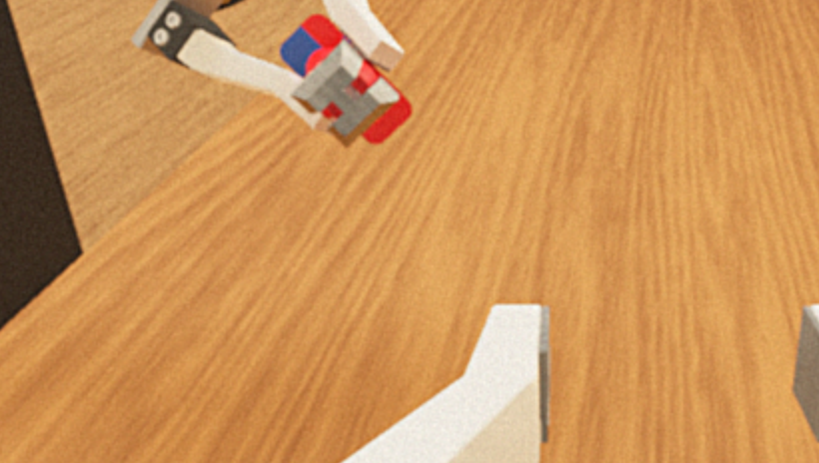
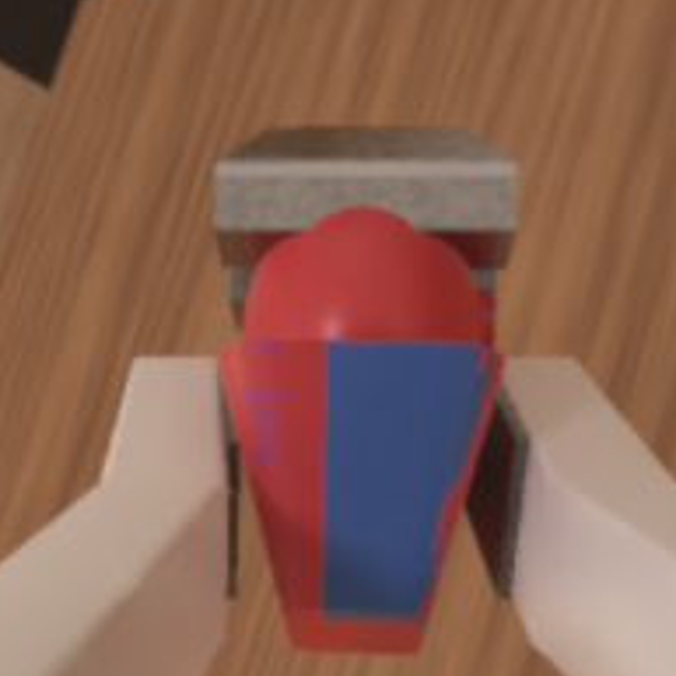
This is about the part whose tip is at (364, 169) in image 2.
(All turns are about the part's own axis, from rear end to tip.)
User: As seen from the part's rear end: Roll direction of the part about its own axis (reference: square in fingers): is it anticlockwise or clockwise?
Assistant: anticlockwise
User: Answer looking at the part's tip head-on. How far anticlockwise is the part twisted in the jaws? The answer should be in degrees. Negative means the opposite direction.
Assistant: -7
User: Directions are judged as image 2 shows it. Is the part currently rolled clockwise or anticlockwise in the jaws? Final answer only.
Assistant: anticlockwise
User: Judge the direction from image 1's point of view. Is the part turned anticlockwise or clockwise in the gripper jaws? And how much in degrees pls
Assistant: 7 deg clockwise
